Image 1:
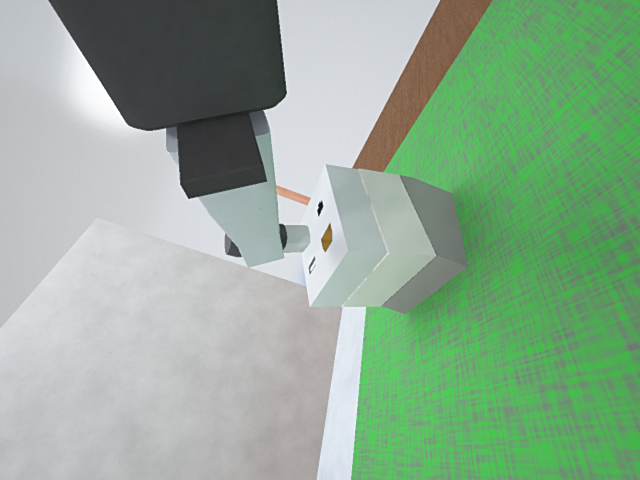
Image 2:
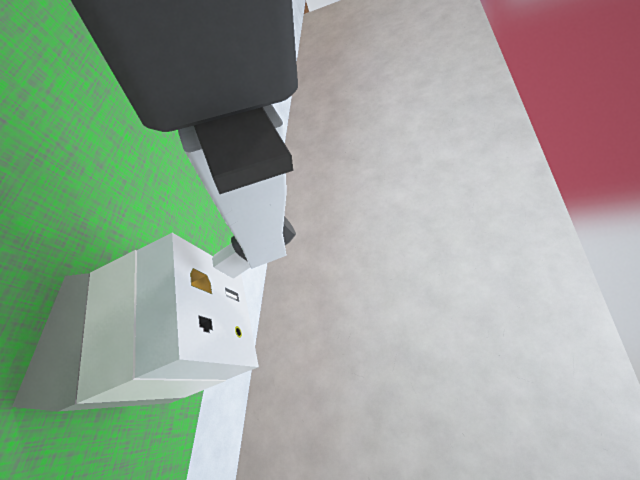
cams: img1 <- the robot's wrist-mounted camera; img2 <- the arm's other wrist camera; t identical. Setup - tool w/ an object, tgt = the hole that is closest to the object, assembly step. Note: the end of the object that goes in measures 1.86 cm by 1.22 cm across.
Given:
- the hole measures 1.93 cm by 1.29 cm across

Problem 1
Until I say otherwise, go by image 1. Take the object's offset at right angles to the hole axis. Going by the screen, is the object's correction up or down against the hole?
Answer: The correction is up on the screen.
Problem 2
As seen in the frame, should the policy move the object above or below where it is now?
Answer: Above
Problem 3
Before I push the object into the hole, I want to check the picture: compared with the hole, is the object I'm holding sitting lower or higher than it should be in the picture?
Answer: lower
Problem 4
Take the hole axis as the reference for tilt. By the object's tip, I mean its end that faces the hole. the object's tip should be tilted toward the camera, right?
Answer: yes
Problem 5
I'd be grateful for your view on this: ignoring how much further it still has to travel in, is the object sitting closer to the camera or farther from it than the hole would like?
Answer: closer
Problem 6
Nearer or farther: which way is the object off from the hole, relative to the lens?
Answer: Nearer
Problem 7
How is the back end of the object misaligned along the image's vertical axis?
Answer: Tilted down
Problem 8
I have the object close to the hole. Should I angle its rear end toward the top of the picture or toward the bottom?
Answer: Top
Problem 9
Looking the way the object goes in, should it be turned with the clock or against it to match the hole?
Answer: Against it
